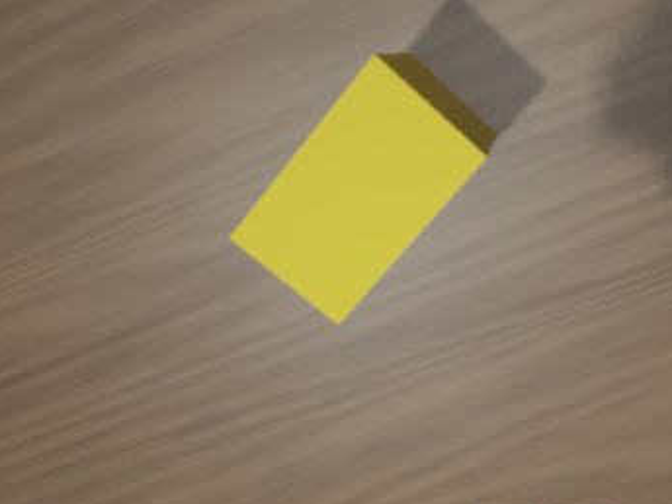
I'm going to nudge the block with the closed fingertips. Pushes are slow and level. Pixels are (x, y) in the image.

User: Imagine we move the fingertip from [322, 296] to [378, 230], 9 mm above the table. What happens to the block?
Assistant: It slides, and turns counterclockwise by about 20° (seen from above).
